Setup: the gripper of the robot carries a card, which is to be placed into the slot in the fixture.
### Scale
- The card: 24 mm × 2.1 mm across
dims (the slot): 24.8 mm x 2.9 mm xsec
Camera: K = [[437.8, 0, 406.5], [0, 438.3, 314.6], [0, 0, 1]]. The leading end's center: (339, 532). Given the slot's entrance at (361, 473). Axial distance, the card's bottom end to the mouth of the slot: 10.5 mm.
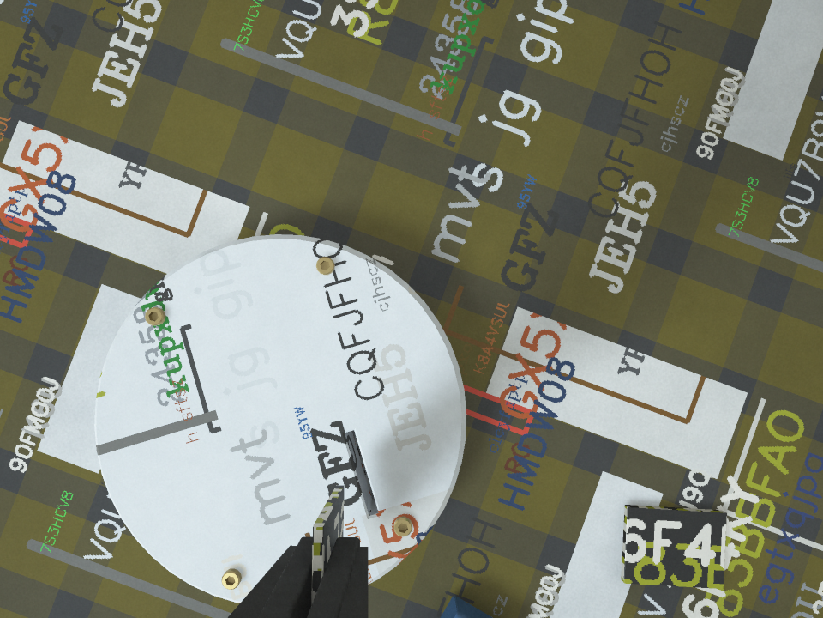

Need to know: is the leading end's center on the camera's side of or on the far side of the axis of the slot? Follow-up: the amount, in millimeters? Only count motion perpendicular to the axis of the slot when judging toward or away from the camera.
far side, 12.6 mm
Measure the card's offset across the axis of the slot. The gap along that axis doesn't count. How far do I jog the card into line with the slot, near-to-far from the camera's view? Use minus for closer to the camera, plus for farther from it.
-12.6 mm
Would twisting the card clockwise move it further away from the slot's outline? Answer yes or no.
Yes
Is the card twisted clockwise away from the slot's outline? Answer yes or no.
Yes
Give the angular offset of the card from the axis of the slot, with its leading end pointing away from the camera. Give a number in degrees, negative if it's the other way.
+7
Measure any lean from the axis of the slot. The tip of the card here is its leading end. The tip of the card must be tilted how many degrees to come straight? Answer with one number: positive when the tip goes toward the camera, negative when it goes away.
+7°
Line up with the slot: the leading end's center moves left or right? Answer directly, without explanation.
right
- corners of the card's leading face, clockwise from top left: (336, 485), (344, 485), (342, 582), (334, 582)
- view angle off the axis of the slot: 20 degrees
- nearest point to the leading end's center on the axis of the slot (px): (357, 487)
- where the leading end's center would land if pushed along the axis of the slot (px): (344, 515)
